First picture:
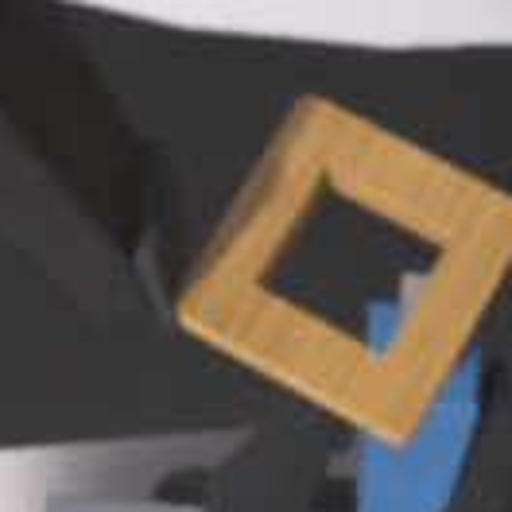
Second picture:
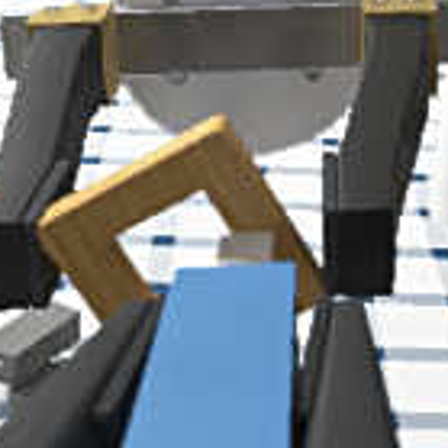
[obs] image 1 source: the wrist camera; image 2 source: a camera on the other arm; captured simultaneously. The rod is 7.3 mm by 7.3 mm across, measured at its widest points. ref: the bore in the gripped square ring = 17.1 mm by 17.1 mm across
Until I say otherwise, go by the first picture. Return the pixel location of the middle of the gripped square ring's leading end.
[353, 276]
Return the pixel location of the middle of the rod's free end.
[433, 303]
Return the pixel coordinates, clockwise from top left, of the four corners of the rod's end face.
[403, 273], [463, 276], [463, 333], [402, 330]
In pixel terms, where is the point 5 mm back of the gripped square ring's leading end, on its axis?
[354, 262]
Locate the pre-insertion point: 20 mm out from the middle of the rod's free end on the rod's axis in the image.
[444, 238]
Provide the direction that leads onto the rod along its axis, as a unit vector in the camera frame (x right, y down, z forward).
[0.11, 0.30, 0.95]
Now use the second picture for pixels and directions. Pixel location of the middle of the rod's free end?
[248, 256]
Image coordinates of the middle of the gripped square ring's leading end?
[182, 266]
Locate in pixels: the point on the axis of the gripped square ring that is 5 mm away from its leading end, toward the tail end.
[186, 250]
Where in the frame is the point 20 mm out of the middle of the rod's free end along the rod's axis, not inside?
[255, 207]
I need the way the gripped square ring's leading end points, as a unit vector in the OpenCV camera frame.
[0.03, 0.28, -0.96]
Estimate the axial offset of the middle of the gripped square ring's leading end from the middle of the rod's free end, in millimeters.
3 mm
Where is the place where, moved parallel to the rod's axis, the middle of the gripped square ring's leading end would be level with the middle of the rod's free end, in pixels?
[180, 273]
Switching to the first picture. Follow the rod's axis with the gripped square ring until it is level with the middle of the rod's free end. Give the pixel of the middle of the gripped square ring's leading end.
[353, 284]
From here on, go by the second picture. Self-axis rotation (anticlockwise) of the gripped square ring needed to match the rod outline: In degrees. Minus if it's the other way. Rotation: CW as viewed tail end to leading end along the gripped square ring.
28
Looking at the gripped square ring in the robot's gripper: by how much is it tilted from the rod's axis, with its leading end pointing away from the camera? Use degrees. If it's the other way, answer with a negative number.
4
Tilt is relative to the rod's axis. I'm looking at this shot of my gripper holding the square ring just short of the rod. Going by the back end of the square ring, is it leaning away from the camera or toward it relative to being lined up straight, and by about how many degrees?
Toward the camera, 4°
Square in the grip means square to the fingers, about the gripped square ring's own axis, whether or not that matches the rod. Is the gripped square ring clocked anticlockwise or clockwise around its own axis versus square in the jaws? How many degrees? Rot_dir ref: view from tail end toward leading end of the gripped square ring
clockwise, 28°
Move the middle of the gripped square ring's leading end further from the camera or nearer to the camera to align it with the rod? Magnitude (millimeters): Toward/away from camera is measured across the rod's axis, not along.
nearer, 4 mm
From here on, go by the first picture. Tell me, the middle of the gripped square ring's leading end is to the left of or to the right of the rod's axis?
left
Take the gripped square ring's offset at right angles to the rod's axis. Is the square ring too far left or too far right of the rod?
left
